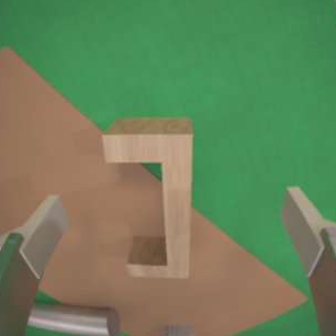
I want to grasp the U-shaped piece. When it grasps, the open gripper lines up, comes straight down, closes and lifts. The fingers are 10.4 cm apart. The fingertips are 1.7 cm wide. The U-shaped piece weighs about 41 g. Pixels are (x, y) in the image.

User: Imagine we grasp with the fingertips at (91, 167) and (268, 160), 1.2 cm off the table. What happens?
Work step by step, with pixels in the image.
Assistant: Way in: clear.
The fingers overlap it by 1.6 cm from their tips.
Width at the pads: 1.4 cm
Once gripped, the pads press on it head-on.
Weight: about 41 g
Center of mass: (166, 208), 3.2 cm horizontally from the middle of where it's gripped
The pads can hold that.
Answer: It's held firmly, and lifts cleanly.
